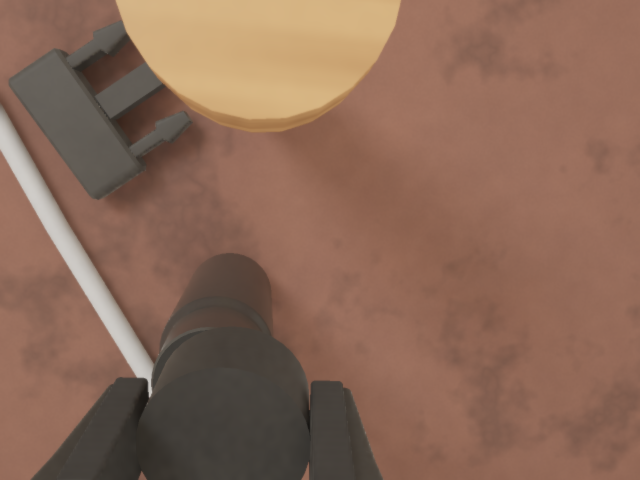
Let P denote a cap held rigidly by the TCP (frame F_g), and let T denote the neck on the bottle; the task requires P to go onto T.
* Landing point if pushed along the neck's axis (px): (236, 379)
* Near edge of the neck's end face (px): (218, 330)
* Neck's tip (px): (209, 383)
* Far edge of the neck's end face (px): (200, 435)
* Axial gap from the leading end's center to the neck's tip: 8 mm
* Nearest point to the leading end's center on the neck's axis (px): (205, 400)
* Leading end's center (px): (234, 395)
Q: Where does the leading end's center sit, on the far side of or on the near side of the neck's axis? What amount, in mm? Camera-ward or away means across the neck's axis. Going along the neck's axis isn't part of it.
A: 2 mm to the near side
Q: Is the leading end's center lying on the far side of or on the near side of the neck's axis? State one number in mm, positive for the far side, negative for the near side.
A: -2
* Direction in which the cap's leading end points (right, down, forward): [-0.02, -0.27, 0.96]
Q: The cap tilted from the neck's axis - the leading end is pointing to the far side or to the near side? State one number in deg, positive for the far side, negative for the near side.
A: -6.7
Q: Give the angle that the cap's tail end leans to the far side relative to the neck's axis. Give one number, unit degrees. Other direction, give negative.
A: 6.7
